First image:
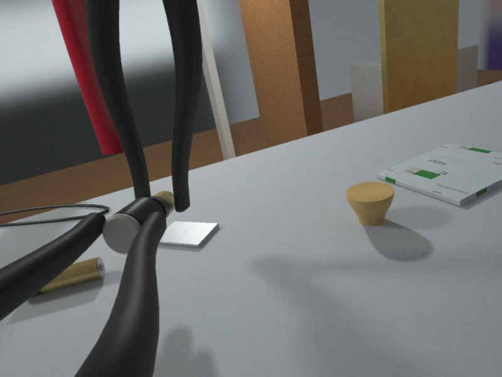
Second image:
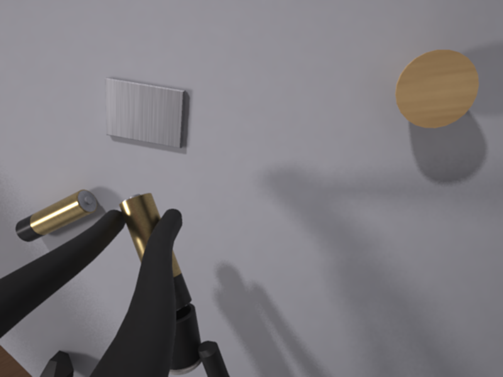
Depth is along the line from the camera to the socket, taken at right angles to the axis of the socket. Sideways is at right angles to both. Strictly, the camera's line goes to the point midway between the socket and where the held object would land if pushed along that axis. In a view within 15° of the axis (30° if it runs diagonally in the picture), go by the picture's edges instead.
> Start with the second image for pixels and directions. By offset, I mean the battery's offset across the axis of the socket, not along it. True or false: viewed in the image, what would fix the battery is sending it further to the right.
False
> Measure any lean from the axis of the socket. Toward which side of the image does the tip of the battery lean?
Right
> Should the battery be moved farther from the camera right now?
Yes
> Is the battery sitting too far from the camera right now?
No
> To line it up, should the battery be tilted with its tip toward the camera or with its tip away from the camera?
Tilt it 16.7° with its tip away from the camera.
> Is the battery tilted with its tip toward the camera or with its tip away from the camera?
It's tilted 16.7° with its tip toward the camera.
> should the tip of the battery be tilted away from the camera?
yes
